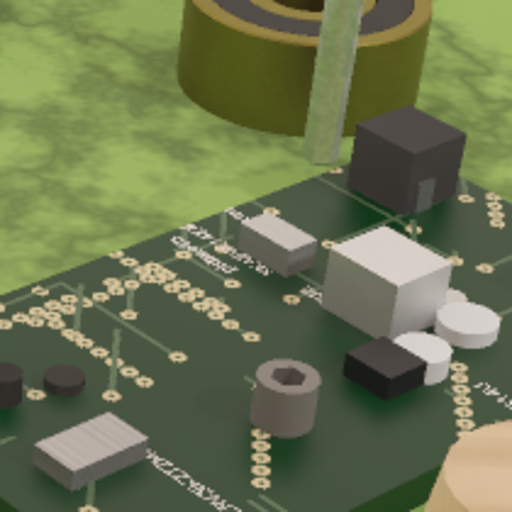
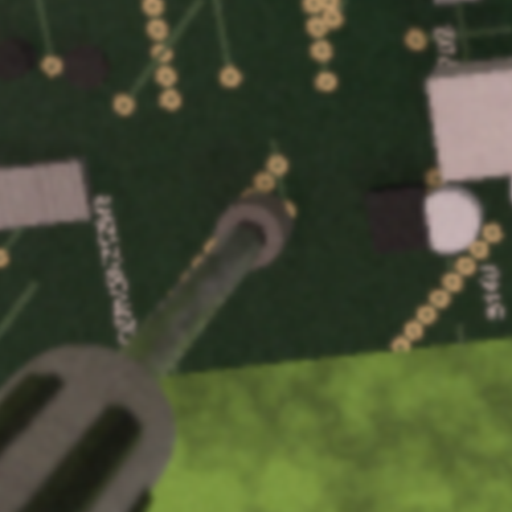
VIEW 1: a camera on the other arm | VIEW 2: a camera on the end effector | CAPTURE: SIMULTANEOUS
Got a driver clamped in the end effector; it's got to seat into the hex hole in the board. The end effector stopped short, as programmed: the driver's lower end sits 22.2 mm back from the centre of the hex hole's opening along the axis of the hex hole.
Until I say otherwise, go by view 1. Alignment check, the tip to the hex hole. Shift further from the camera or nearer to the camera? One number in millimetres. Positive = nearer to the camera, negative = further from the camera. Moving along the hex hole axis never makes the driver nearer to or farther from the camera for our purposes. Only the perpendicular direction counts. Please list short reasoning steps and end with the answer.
View 1: tip at [319, 159], hex hole at [288, 376]
View 2: tip at [242, 243], hex hole at [248, 236]
Let g be the gap along the axis, d the offset away from view 1's camera, and s the offset to the right in view 1
s ≈ -0.4 mm
In view 1 it looks 22.7 mm out along the axis: 0.85 g + 0.52 d = 22.7
In view 2 it looks 0.9 mm out along the axis: 0.34 g - 0.94 d + 0.05 s = 0.9
Solving: g = 22.4 mm, d = 7.1 mm
=> 7.1
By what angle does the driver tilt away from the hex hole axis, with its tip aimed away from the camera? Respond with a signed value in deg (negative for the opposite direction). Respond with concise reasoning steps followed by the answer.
If it were straight, the driver would be seen about 64° from end-on
It's seen about 64° from end-on
Its back end leans 64 - 64 = 0°
=> 0
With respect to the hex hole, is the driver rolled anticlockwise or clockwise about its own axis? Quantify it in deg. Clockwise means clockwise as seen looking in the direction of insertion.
Can't tell exactly from this view: probably between 15° clockwise and 13° anticlockwise. A closer look or another angle would help.
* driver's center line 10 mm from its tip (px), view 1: [333, 69]
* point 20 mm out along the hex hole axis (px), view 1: [315, 210]
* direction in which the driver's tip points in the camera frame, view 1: [-0.05, 0.77, 0.64]
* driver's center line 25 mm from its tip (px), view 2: [170, 329]
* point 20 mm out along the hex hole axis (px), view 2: [201, 293]
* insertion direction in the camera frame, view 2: [0.00, -0.25, 0.97]
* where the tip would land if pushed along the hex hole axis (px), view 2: [290, 186]
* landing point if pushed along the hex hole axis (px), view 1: [290, 342]
